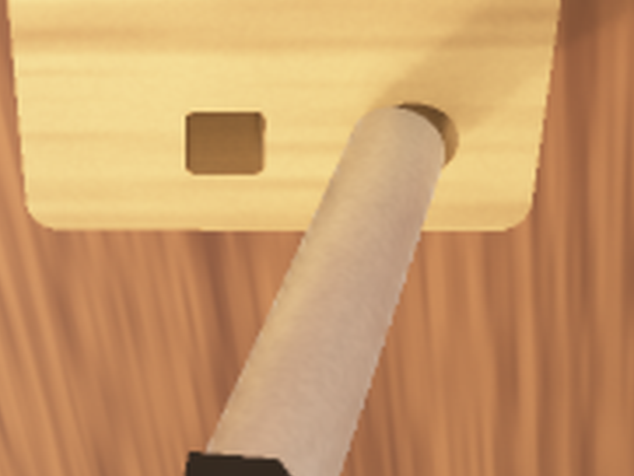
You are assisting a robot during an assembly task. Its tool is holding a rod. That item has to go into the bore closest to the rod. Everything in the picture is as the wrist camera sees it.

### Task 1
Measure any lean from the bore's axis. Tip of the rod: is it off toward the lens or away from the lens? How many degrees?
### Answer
Away from the lens, 9.7°
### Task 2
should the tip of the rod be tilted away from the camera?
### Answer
no
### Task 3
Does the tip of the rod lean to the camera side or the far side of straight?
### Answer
It leans to the far side, by 9.7°.
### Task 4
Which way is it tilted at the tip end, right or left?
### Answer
right
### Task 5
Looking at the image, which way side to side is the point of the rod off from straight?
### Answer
Right
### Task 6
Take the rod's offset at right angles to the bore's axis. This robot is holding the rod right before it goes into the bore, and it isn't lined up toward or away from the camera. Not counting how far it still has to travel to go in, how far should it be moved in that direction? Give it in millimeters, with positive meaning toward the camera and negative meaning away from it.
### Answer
-2 mm
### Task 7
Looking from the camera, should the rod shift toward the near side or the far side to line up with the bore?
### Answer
Far side
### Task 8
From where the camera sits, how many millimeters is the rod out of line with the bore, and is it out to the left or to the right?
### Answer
1 mm, to the left
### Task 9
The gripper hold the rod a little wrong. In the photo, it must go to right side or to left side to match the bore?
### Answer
Right side
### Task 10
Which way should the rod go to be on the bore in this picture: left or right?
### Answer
right
